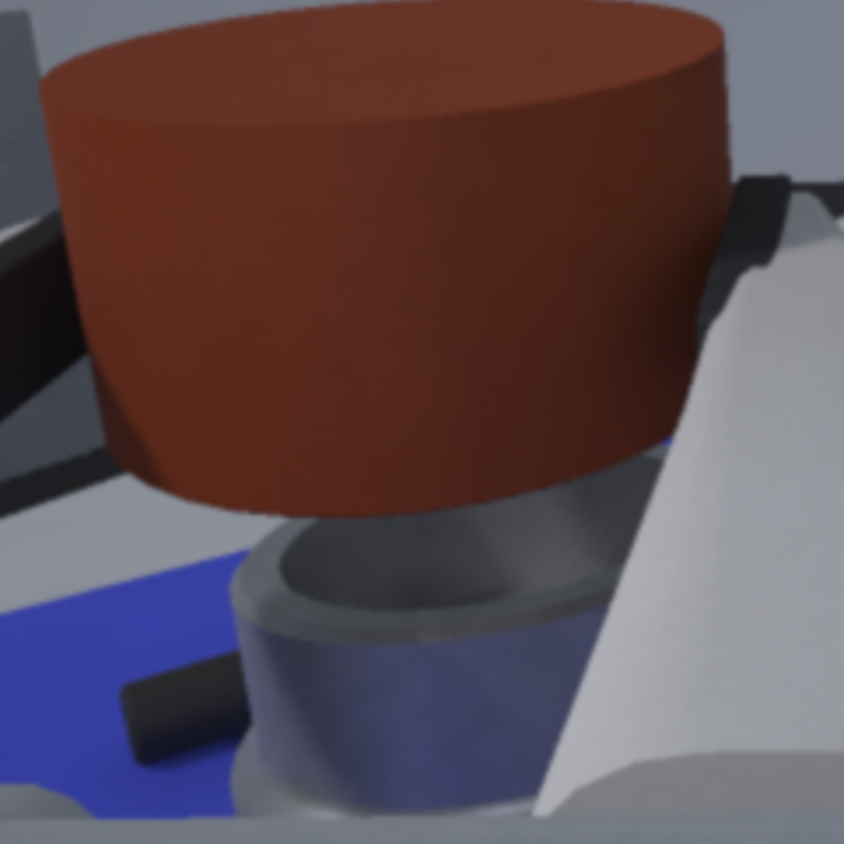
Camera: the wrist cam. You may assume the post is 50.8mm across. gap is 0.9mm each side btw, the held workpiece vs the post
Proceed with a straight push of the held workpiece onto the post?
Not yet. Tilt the held workpiece's tail end 2° left and 8° away from the camera, pivoting on its lower end. Shift the held workpiece 4 mm right and 10 mm away from the camera. Then slide it straight on.
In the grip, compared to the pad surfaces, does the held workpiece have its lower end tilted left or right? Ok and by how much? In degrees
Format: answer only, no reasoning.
0°
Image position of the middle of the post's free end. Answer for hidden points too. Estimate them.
(497, 520)
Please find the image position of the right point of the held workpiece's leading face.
(733, 334)
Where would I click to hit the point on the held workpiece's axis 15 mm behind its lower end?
(418, 215)
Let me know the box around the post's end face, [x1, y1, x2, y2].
[241, 440, 739, 628]
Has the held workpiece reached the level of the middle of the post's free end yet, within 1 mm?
No
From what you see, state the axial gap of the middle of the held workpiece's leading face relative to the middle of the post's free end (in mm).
18
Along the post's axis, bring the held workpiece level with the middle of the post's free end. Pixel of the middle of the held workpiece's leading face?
(465, 564)
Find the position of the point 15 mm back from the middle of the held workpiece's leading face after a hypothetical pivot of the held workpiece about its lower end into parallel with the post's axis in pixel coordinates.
(411, 210)
